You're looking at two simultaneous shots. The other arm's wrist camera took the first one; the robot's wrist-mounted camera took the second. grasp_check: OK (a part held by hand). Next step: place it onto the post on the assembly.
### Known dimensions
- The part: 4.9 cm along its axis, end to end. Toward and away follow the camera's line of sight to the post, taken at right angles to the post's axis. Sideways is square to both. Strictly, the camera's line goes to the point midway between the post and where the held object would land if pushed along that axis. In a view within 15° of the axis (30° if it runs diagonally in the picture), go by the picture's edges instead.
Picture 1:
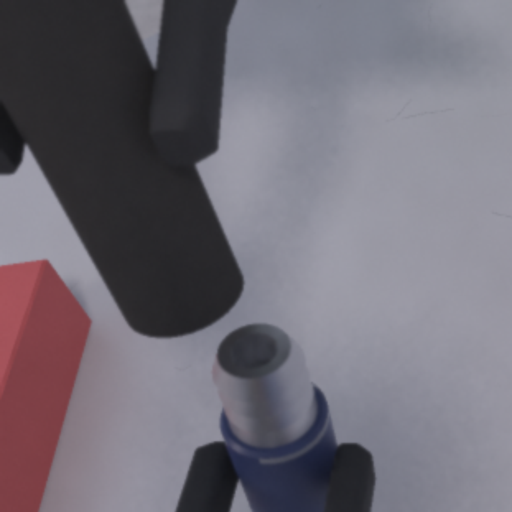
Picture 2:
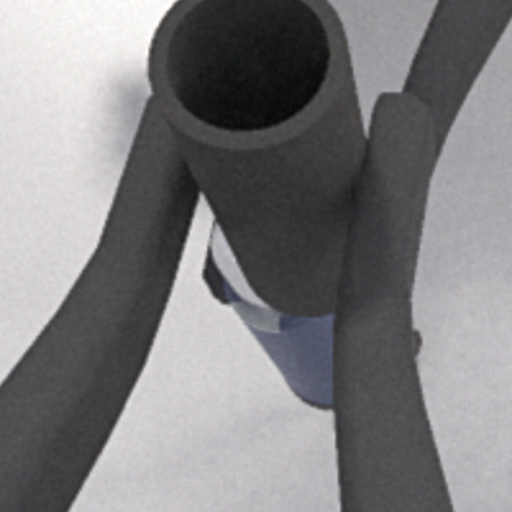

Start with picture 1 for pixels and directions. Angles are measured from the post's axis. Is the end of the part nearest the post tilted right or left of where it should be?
right

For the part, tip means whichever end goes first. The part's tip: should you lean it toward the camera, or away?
away

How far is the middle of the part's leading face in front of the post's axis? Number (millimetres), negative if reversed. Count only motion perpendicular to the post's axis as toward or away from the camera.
-6.8

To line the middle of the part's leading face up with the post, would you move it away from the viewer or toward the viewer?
toward
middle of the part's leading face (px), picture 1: (185, 297)
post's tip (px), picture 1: (254, 350)
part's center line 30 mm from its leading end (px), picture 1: (72, 68)
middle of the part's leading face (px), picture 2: (313, 248)
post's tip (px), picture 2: (257, 226)
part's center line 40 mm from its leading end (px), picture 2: (264, 103)
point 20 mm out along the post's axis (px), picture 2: (206, 144)
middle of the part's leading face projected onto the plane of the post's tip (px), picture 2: (323, 266)
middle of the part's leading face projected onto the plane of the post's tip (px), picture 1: (195, 325)

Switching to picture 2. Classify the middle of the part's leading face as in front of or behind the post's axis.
in front

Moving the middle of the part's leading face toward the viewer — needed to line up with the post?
no

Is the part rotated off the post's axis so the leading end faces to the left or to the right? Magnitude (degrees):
left, 3°

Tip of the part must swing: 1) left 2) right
2
